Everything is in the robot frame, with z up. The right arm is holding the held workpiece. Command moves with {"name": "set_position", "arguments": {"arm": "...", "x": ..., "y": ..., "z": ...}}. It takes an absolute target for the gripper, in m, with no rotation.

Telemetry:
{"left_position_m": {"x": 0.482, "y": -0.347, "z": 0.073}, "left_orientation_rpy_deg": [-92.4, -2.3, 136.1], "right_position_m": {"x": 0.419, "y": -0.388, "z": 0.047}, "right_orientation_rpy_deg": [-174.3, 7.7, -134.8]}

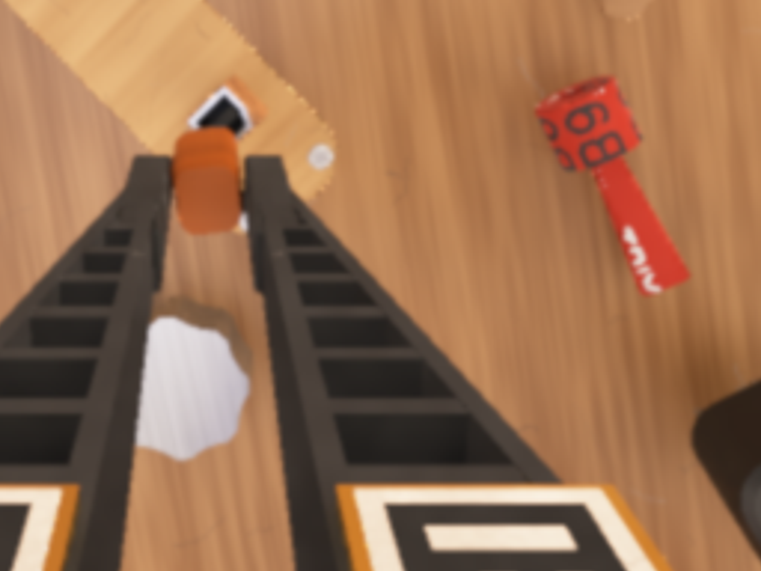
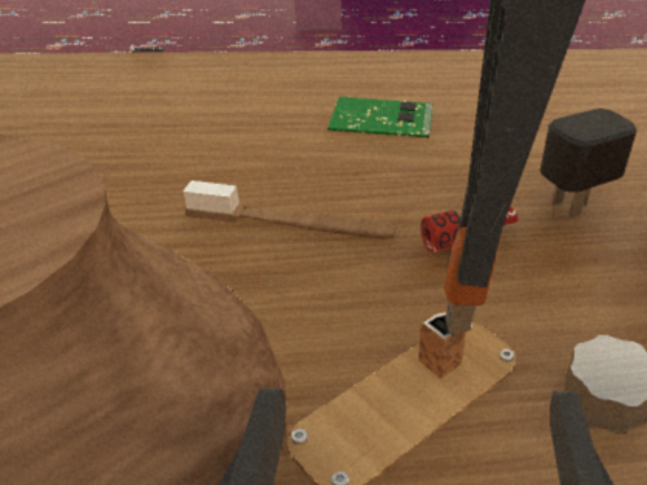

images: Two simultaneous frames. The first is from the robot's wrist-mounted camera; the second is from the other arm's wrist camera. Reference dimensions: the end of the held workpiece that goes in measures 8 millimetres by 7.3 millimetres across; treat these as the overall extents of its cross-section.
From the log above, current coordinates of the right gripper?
{"x": 0.419, "y": -0.388, "z": 0.047}
